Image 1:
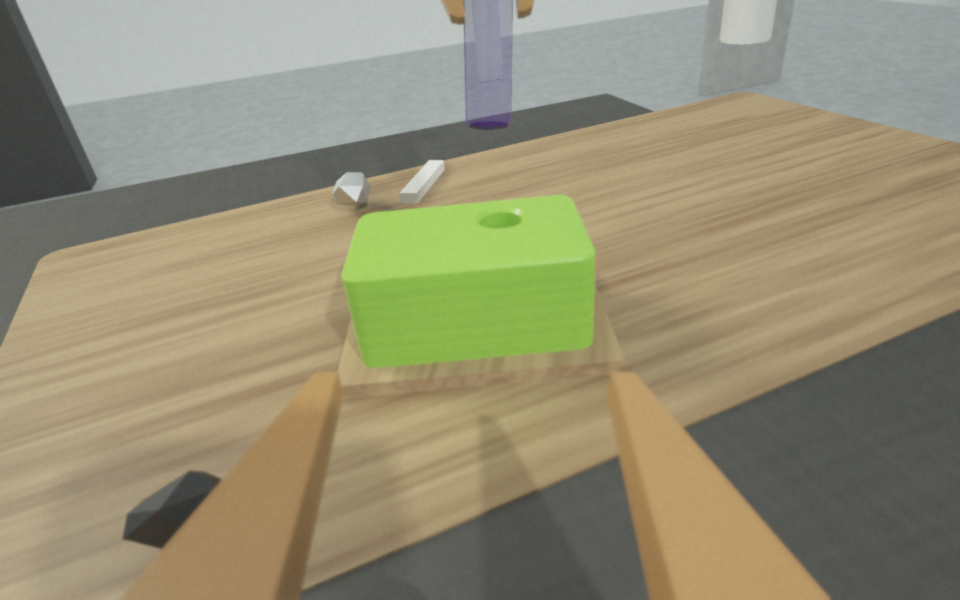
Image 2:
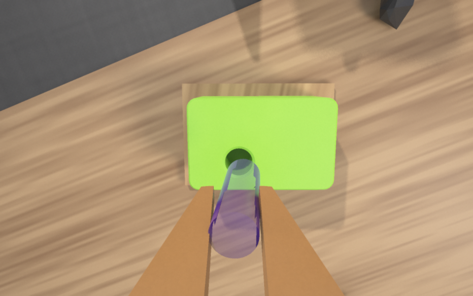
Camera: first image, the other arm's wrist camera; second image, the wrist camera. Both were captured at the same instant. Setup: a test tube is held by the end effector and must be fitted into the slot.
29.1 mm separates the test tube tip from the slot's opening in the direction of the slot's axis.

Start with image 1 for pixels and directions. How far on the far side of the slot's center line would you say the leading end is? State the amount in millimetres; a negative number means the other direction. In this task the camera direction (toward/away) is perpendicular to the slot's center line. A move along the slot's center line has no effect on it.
-2
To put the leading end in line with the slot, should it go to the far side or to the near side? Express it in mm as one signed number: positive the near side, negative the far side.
-2
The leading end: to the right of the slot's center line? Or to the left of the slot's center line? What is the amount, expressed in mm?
1 mm left
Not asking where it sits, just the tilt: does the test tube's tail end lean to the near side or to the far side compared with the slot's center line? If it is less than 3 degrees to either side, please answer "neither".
Far side
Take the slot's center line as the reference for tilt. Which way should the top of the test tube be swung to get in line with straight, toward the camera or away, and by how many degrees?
Toward the camera, 4.1°
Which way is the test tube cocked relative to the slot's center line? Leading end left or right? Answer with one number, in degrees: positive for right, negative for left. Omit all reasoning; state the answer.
-4.1
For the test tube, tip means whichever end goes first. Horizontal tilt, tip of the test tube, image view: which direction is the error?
Left
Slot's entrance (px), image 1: (500, 217)
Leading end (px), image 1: (488, 125)
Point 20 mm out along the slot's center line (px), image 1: (496, 153)
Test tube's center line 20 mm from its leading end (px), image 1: (488, 46)
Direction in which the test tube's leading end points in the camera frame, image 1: [0.02, 0.88, 0.48]
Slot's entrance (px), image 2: (238, 162)
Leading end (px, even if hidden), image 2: (243, 174)
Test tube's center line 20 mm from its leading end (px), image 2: (240, 194)
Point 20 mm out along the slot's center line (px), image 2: (239, 173)
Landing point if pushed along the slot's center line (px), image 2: (242, 157)
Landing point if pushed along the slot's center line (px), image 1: (495, 221)
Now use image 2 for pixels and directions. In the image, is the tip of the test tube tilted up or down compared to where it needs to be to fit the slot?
up
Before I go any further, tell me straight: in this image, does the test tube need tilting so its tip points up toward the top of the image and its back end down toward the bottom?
No
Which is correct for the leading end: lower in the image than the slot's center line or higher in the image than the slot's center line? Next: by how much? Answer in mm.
2 mm higher
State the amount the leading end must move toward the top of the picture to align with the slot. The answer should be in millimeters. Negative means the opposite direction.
-2
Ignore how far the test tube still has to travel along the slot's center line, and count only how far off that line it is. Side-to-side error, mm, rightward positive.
2 mm
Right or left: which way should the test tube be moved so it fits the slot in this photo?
left
